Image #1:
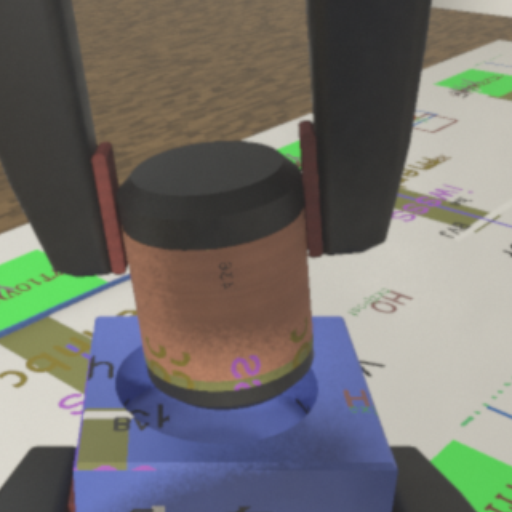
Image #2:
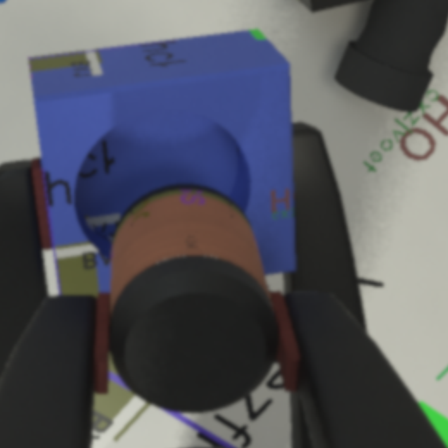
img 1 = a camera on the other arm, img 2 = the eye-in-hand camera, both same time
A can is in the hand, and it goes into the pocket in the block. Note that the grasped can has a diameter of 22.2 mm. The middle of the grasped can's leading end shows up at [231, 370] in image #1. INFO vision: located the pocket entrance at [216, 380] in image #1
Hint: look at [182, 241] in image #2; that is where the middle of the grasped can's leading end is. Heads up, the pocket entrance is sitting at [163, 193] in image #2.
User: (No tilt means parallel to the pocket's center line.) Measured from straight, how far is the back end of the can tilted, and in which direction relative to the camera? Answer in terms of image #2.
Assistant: 3°, toward the camera

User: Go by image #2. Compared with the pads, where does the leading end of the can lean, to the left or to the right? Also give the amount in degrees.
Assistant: 0°

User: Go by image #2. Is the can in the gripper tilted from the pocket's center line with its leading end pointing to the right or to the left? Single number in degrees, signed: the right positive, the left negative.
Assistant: 7

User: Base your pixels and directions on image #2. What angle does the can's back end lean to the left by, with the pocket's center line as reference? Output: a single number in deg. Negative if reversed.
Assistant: 7

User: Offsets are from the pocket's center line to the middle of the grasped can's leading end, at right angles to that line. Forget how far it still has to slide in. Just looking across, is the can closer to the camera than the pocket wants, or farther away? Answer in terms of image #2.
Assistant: farther away

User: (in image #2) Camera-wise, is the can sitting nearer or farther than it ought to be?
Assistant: farther
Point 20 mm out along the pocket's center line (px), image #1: [220, 254]
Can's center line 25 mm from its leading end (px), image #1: [210, 196]
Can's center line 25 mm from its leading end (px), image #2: [193, 335]
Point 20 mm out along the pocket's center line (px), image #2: [188, 257]
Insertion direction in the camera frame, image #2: [-0.16, -0.34, 0.93]
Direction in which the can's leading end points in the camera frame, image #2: [-0.02, -0.34, 0.94]
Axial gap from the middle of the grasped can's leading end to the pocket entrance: 5.7 mm
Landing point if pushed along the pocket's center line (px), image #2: [175, 224]
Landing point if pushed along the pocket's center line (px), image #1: [229, 404]

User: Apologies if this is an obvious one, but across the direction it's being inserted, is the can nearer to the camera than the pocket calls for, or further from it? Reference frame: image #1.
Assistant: nearer

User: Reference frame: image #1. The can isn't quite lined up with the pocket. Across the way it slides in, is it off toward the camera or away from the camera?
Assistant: toward
